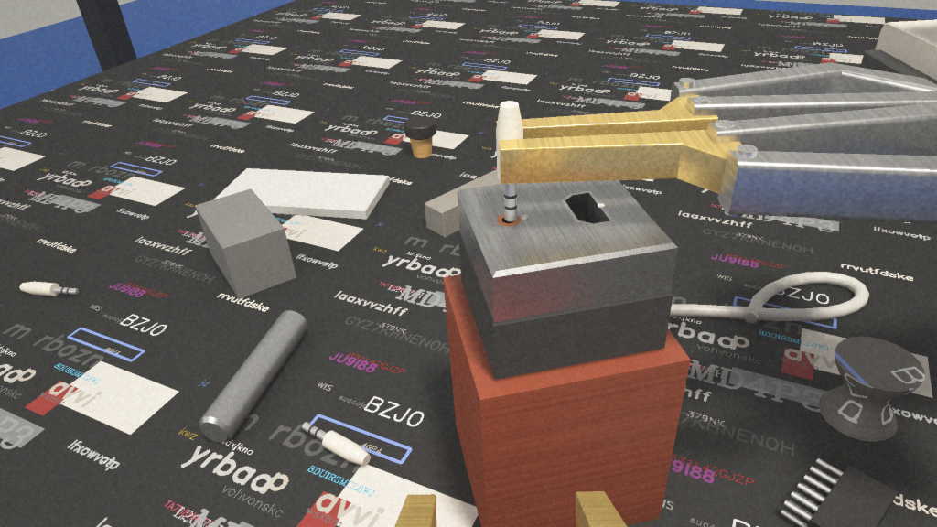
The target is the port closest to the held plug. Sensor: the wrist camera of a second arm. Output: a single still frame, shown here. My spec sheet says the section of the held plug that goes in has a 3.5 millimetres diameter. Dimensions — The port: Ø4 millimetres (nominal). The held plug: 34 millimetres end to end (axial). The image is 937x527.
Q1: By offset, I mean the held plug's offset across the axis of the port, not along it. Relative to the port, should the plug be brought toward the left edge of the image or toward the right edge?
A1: It should be brought toward the left edge.
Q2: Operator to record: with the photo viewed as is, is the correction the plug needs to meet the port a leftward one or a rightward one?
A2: Leftward
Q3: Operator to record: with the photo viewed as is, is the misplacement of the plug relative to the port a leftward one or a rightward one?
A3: Rightward
